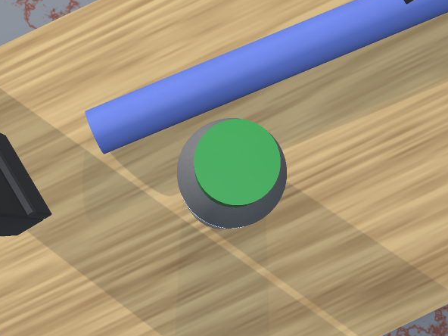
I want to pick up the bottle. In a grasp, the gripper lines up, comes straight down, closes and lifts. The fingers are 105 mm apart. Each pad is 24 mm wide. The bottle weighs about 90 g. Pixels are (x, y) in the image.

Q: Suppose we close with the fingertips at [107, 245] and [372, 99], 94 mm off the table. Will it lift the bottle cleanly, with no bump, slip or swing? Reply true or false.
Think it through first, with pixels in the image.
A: Way in: clear.
The fingers overlap it by 14 mm from their tips.
Width at the pads: 27 mm
Once gripped, the pads press on it head-on.
Weight: about 90 g
Center of mass: [228, 179], 3 mm horizontally from the middle of where it's gripped
The pads can hold that.
Answer: true
